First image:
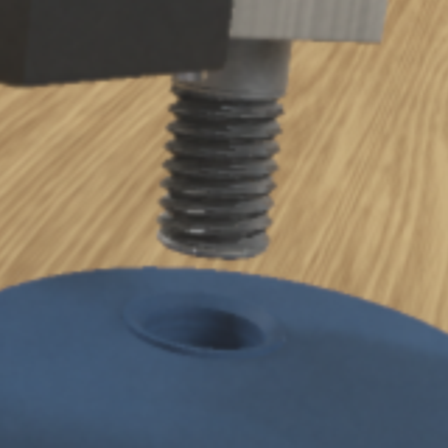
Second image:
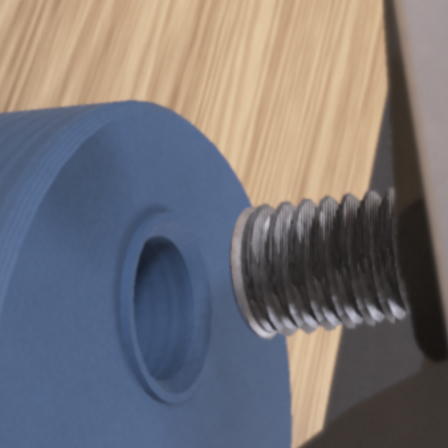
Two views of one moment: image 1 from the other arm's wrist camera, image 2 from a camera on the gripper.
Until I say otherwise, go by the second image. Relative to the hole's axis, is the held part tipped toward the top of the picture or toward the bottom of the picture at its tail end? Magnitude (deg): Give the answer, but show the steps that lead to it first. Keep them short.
Tip at (255, 272)
20 mm back along its center line: (387, 255)
If it were straight, that would be at (388, 260)
The difference has a component of 5.3 px toward the top of the picture
At about 6.86 px/mm, that's 5.3 / 6.86 = 0.8 mm
Its tail end leans asin(0.8 / 20) = 2° that way, so its tip points toward the bottom of the picture
Answer: 2 degrees up

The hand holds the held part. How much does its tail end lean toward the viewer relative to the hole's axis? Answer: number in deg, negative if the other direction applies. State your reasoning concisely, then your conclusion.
If it were straight, the held part would be seen about 70° from end-on
It's seen about 68° from end-on
Its tail end leans 70 - 68 = 2° toward the viewer, so its tip points away from the viewer
Answer: 2

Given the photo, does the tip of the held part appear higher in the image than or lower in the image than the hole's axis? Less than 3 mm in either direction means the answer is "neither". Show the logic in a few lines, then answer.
Tip at (255, 272), hole at (176, 306)
Gap along the axis ≈ 12.3 mm
Pushed straight in, it lands at (174, 279)
Its miss has a component of 26.7 px toward the top of the picture
Scale that way ≈ 6.8 px/mm
Offset = 26.7 / 6.8 = 3.9 mm
Answer: Higher

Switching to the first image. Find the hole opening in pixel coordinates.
(205, 319)

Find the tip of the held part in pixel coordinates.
(212, 243)

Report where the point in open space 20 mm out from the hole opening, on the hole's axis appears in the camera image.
(220, 207)

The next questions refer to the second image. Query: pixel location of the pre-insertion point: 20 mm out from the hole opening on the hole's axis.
(309, 294)

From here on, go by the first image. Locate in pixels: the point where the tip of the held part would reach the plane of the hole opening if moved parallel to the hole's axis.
(203, 310)

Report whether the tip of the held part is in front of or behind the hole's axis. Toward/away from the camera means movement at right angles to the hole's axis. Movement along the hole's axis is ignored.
Behind
